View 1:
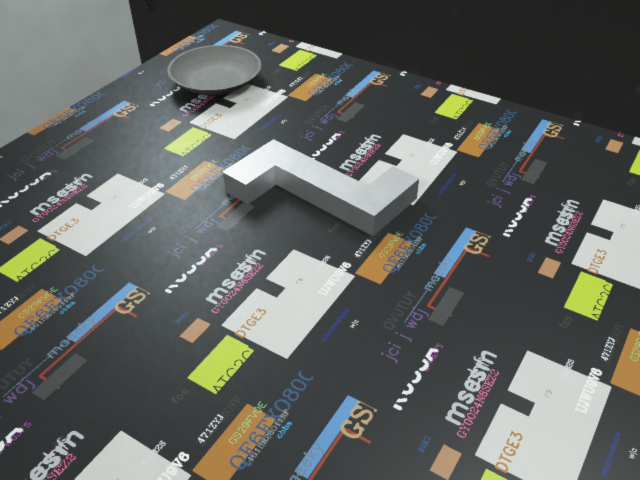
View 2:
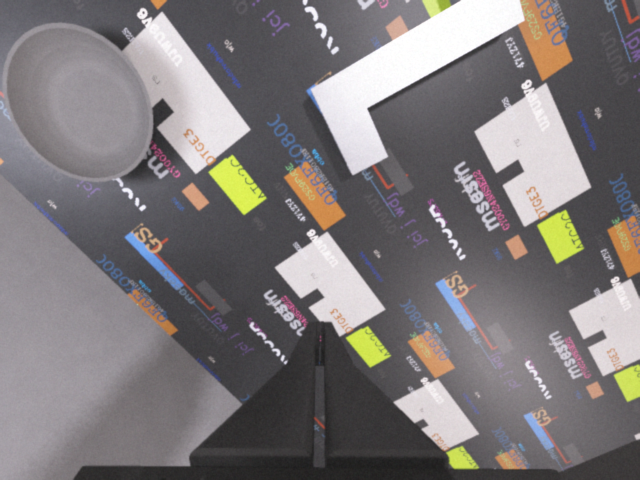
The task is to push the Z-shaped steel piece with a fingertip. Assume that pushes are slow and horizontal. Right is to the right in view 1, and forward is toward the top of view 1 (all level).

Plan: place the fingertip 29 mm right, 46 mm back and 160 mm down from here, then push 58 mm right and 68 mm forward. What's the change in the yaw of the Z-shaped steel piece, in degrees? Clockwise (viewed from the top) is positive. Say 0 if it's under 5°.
27
